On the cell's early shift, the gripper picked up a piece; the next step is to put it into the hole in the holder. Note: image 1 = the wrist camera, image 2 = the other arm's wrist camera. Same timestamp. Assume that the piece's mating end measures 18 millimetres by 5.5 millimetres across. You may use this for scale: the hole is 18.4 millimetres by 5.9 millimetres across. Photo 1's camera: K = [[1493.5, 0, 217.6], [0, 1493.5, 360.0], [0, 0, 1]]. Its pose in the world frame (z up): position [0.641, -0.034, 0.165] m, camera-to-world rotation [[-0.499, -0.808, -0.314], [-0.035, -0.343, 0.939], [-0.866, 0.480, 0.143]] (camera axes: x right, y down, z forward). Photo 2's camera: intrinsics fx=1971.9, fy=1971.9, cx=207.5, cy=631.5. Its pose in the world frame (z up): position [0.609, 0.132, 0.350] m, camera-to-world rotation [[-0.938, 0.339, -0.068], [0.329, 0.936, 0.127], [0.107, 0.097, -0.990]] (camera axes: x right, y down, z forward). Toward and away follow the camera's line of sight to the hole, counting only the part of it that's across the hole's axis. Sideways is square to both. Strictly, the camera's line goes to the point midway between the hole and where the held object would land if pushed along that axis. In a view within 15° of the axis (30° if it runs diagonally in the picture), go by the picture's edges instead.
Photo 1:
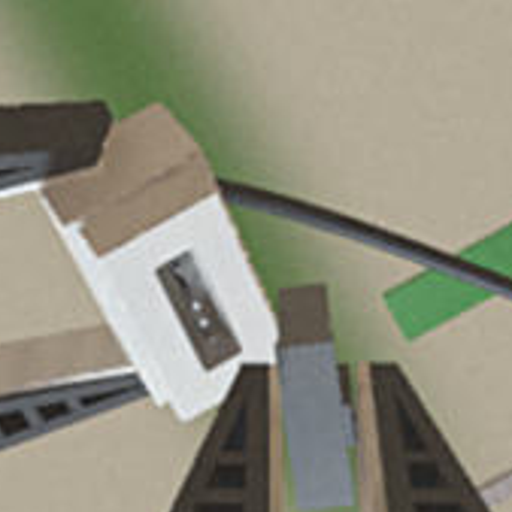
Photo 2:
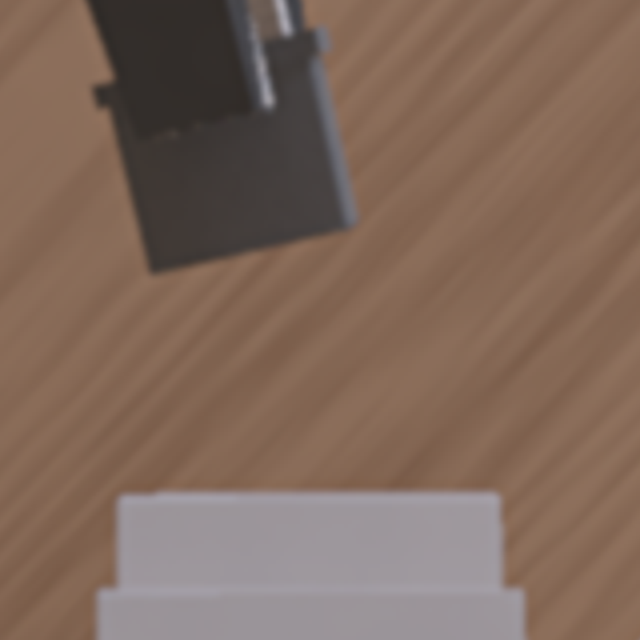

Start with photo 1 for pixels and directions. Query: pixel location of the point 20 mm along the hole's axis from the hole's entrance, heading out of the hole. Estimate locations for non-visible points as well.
[260, 394]
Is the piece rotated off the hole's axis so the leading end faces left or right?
Right
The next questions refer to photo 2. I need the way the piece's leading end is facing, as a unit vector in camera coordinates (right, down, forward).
[0.24, 0.94, 0.24]
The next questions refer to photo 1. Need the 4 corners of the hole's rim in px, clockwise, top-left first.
[152, 269], [194, 245], [244, 351], [205, 374]
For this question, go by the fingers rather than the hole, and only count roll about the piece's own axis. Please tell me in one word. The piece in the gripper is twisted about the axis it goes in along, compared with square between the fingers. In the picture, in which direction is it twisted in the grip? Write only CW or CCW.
CCW
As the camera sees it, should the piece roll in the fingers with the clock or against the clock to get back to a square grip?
with the clock
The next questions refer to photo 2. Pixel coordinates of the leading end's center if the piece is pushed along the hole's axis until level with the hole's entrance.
[255, 521]
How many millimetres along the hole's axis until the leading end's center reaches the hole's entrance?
23.5 mm
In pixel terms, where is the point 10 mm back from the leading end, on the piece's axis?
[227, 133]
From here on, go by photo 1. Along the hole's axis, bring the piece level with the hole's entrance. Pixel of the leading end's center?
[234, 261]
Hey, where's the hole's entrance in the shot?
[200, 311]
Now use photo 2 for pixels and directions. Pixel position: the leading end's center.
[254, 250]
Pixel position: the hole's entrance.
[306, 509]
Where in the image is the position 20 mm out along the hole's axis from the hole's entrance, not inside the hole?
[304, 268]
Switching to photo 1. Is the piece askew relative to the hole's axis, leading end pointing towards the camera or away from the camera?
Away
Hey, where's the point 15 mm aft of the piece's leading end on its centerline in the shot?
[314, 421]
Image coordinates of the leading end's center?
[311, 355]
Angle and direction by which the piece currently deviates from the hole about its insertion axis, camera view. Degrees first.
14° clockwise
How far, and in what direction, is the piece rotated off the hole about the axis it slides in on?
14 degrees clockwise
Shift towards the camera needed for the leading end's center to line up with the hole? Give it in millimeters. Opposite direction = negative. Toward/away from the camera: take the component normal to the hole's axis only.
-2.9
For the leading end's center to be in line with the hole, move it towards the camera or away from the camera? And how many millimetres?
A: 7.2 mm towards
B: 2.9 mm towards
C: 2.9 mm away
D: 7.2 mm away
C
